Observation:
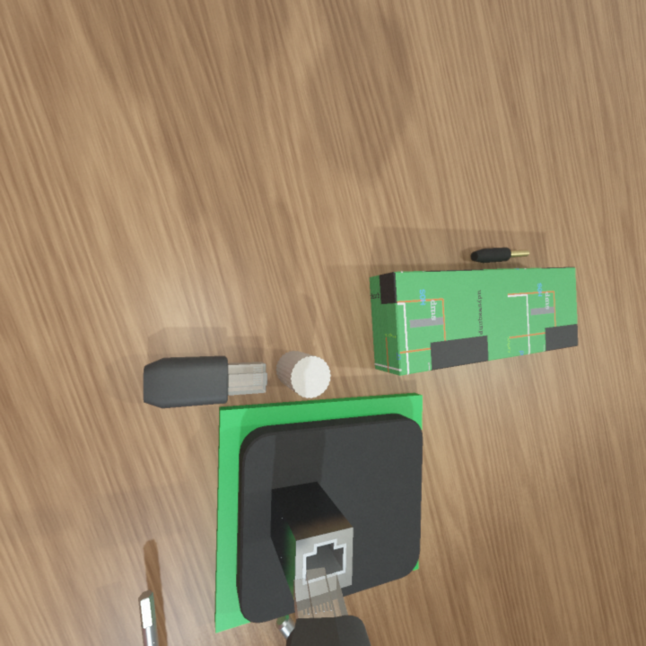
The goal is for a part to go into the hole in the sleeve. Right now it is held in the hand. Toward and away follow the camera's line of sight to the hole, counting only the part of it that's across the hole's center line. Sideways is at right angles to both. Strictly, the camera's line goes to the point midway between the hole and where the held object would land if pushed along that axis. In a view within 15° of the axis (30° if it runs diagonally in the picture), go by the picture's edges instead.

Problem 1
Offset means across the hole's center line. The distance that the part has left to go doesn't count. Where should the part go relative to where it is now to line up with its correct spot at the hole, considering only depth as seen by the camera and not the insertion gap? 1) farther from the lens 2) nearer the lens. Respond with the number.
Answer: 1
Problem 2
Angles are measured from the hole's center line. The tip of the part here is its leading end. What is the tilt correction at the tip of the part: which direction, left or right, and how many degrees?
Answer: Left, 11°
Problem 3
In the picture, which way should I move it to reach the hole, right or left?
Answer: right
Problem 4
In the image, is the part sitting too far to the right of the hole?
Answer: No
